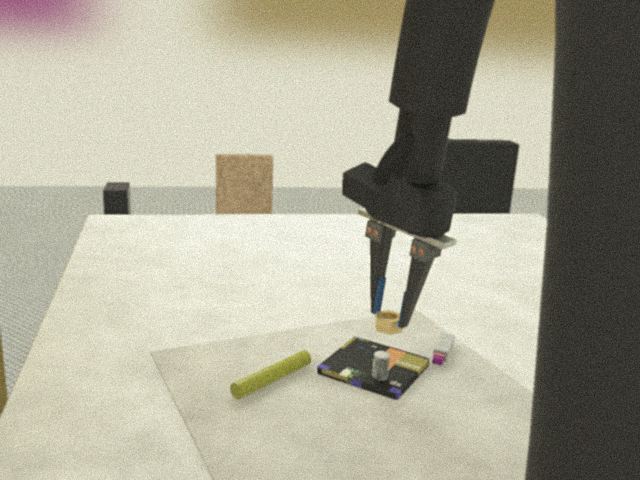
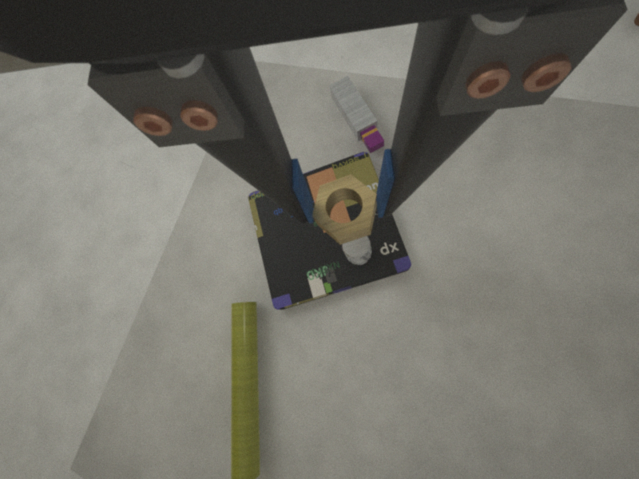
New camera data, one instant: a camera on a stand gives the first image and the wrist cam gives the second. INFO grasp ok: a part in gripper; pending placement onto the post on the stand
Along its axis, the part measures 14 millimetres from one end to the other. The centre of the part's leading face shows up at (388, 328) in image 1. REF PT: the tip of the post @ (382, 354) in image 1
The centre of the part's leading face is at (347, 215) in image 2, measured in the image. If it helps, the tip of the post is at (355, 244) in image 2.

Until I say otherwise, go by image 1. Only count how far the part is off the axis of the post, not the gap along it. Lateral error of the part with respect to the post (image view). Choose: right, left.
Right
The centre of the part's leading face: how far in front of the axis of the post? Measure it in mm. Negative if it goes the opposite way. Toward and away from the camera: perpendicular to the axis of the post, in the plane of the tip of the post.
-8.1
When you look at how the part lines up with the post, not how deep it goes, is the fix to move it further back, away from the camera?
No
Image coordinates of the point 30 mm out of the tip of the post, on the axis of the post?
(384, 326)
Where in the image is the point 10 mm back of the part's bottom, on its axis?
(389, 319)
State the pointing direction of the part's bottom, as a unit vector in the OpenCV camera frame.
[-0.06, 0.95, 0.31]
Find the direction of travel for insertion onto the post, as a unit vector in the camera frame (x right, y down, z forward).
[-0.05, 0.95, 0.31]
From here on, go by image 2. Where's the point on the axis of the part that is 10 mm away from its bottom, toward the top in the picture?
(344, 208)
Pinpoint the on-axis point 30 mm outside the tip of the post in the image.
(350, 229)
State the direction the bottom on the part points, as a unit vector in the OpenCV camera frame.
[0.20, 0.25, 0.95]
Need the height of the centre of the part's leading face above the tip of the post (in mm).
24.6
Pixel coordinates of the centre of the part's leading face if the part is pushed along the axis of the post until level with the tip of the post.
(351, 229)
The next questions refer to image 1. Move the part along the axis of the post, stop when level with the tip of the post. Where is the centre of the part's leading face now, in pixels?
(386, 351)
